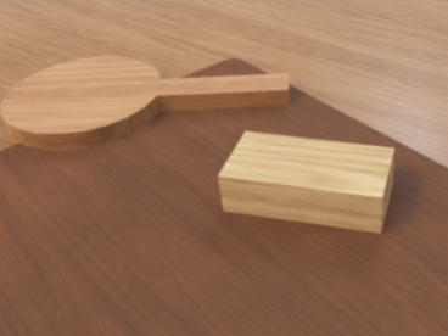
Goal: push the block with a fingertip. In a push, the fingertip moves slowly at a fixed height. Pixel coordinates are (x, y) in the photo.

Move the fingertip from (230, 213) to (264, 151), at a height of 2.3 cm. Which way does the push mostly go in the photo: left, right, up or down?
up

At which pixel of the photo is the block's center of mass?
(309, 179)

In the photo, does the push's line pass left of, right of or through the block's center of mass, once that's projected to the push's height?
Left of it

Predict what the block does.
It slides, and turns clockwise by about 40° (seen from above).
